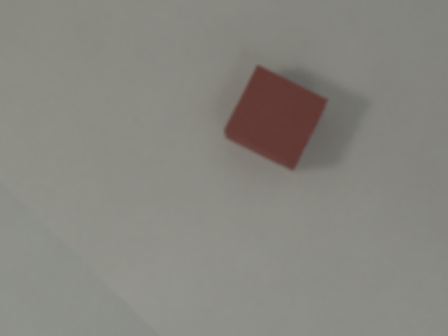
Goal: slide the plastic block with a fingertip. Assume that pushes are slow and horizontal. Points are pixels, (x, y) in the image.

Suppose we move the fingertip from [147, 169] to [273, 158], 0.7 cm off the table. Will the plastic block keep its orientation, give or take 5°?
No
